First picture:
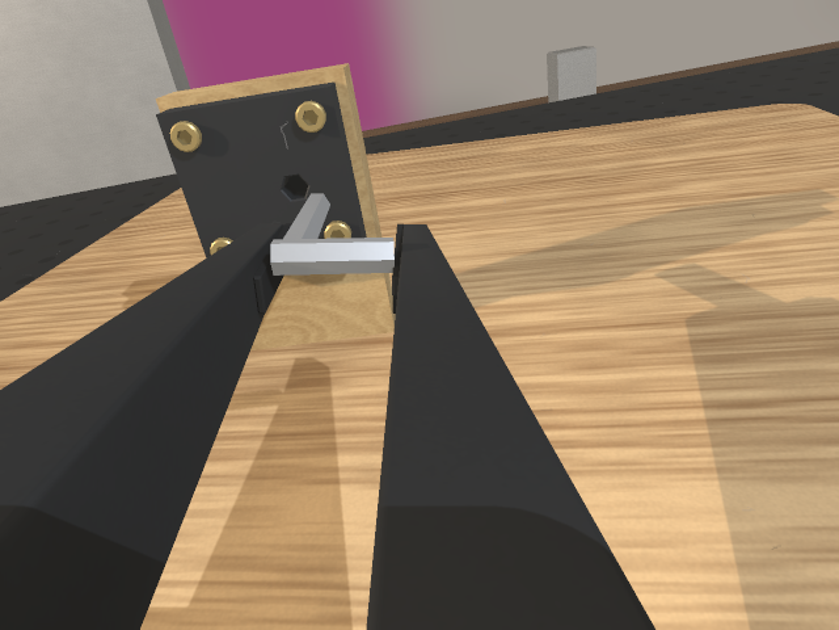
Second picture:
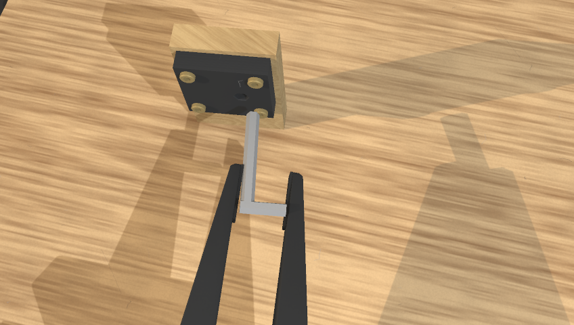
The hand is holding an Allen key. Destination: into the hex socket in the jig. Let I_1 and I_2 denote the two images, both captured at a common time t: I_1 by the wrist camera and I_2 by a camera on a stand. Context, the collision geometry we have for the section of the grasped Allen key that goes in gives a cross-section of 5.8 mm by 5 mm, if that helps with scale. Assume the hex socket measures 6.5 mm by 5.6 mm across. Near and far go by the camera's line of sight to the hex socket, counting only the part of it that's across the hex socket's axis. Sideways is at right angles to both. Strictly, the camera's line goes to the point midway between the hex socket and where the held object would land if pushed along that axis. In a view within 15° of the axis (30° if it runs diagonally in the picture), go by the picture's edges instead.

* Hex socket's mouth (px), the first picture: (294, 188)
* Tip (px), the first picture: (318, 204)
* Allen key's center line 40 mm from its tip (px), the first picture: (296, 247)
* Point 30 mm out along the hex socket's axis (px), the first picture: (265, 232)
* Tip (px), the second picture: (253, 114)
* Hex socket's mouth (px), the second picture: (241, 97)
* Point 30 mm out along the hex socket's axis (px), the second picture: (231, 159)
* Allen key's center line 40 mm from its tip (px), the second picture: (247, 194)
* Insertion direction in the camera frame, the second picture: [0.12, -0.92, 0.38]
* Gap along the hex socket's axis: 6 mm
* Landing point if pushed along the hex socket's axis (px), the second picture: (255, 101)
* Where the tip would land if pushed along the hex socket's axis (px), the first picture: (322, 196)
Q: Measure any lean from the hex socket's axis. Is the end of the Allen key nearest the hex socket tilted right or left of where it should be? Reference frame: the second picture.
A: left
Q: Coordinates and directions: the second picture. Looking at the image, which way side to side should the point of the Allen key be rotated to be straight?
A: Right
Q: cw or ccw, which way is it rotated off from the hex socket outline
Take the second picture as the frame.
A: cw
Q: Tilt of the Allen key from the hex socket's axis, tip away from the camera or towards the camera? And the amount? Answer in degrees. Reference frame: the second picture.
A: Away, 8°
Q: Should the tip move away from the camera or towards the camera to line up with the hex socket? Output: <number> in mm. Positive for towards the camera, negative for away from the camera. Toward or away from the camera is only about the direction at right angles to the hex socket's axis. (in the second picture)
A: +2
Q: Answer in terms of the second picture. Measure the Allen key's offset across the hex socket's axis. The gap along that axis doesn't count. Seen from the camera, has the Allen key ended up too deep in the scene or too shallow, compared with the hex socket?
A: Too deep
